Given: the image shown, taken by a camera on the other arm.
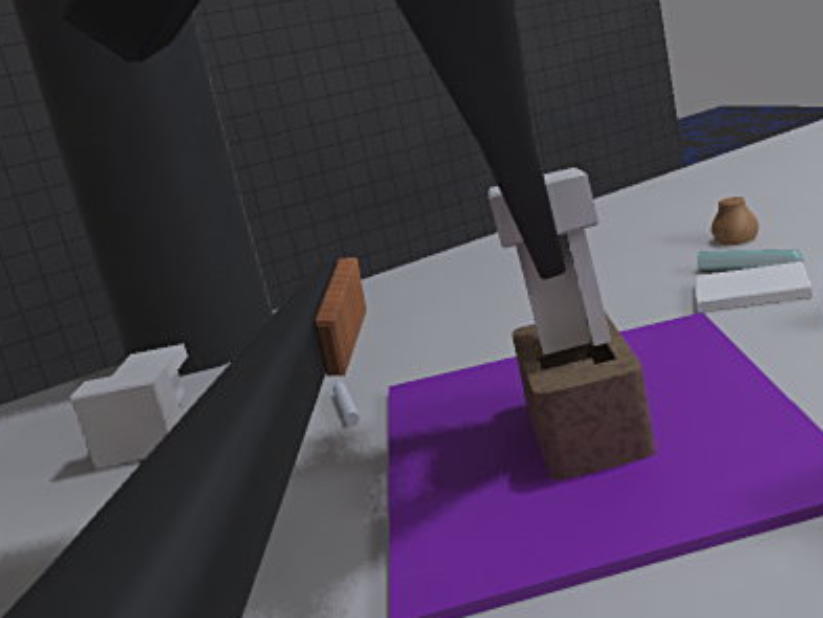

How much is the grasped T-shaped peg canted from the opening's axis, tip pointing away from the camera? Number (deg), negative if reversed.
-7.2
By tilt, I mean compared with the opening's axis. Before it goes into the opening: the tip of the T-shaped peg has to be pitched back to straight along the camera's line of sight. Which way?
Away from the lens
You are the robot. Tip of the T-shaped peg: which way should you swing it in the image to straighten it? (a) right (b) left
b
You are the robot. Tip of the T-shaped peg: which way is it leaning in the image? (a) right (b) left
a
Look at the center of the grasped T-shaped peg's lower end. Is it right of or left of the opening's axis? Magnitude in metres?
right, 0.001 m
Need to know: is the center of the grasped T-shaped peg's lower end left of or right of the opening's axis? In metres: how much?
right, 0.001 m
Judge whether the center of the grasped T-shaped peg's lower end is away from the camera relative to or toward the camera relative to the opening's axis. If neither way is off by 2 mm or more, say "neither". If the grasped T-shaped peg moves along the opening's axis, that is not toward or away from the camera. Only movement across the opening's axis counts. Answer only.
away
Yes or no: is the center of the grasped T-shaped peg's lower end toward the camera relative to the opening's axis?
no
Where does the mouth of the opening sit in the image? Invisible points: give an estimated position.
[574, 355]
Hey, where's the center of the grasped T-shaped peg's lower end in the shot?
[575, 342]
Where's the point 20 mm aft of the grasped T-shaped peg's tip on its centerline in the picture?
[561, 287]
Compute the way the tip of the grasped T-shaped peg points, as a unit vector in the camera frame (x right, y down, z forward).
[0.23, 0.96, 0.16]
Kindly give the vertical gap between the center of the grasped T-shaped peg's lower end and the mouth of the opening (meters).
0.002 m
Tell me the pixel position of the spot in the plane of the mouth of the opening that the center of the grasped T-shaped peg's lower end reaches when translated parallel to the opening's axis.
[576, 349]
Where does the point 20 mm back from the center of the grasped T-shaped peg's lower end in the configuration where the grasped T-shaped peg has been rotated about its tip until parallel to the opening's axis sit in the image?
[564, 289]
